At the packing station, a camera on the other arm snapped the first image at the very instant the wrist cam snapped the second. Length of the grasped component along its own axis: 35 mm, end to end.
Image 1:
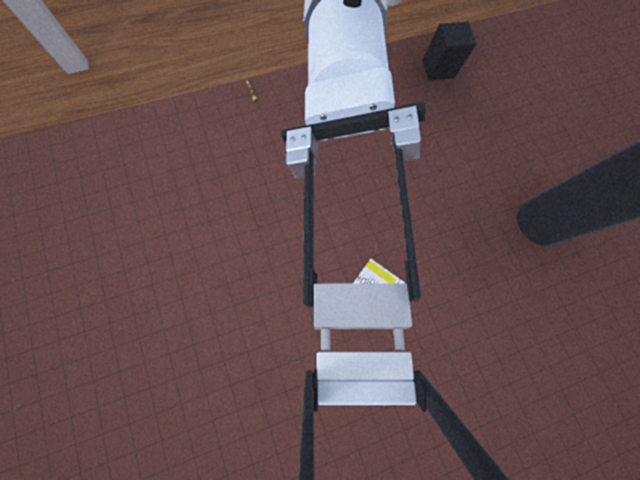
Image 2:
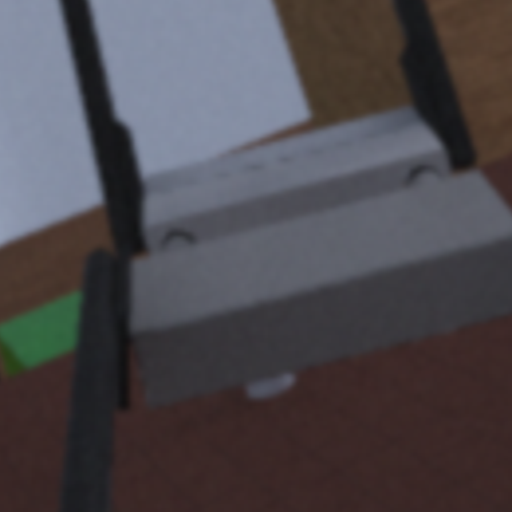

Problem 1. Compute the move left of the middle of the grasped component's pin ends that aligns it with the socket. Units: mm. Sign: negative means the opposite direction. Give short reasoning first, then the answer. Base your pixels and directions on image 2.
Leading end at (301, 218), socket at (300, 215)
Gap along the axis ≈ 1.3 mm
Pushed straight in, it lands at (300, 215)
Its miss has a component of 0.1 px left
Scale that way ≈ 6.51 px/mm
Offset = 0.1 / 6.51 = 0.0 mm
So: 0.0
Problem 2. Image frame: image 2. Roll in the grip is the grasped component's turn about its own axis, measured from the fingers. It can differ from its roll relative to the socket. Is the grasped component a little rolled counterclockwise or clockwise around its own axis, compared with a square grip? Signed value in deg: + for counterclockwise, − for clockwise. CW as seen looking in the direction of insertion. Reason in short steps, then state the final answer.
Across its leading end, its midline runs from (163, 255) to (440, 182)
Square in the fingers, that would run from (158, 217) to (445, 220)
So it's rolled about 16° counterclockwise
So: +16
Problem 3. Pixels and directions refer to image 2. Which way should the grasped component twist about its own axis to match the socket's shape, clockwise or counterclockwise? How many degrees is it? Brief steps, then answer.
Across its leading end, its midline runs from (163, 255) to (440, 182)
Matched to the socket, that would run from (163, 255) to (440, 182)
So it's rolled about 0°
So: 0 degrees
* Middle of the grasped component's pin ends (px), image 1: (363, 350)
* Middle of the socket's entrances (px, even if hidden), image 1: (363, 353)
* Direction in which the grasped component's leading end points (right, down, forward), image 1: [0.00, 0.92, -0.38]
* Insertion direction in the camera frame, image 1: [0.00, 0.92, -0.38]
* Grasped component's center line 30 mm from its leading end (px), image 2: (331, 304)
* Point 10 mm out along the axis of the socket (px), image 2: (309, 241)
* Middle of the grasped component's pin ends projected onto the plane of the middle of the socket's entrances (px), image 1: (363, 353)
